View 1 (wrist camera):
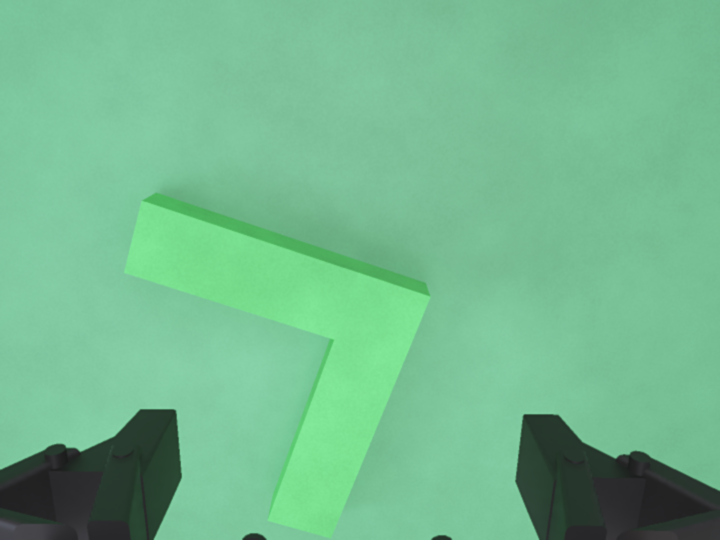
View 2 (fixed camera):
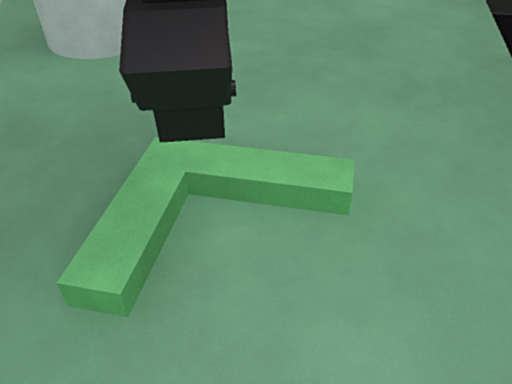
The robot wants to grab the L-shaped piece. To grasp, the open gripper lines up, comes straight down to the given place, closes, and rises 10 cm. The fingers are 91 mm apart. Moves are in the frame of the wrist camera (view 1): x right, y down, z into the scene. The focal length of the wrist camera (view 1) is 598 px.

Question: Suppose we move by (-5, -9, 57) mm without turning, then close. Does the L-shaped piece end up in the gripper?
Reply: Yes.
